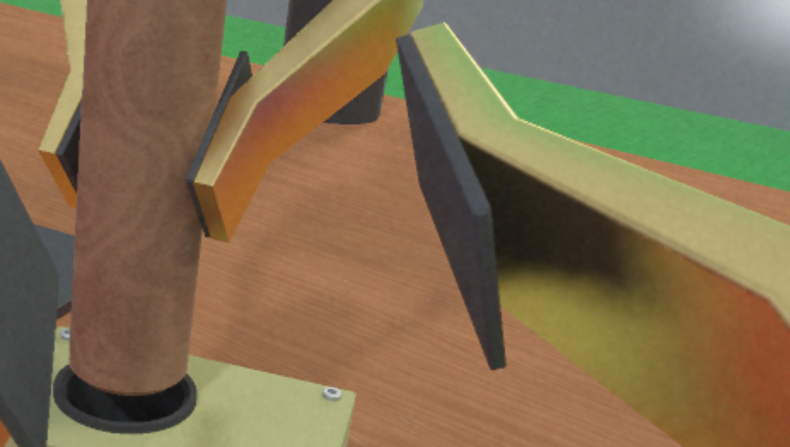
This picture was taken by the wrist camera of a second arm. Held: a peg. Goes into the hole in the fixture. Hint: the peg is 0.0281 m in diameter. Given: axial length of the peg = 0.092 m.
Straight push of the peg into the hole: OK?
Yes. It's lined up and straight, so slide it straight in.

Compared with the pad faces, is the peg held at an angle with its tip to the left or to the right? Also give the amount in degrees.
0.5° left
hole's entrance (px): (125, 386)
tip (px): (127, 369)
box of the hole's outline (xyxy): [65, 357, 184, 419]
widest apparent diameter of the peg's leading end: 101 px
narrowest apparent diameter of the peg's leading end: 50 px
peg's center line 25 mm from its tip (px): (135, 272)
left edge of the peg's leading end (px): (77, 365)
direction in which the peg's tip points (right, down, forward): [-0.08, 0.91, 0.40]
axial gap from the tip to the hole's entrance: 4.8 mm
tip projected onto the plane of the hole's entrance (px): (126, 386)
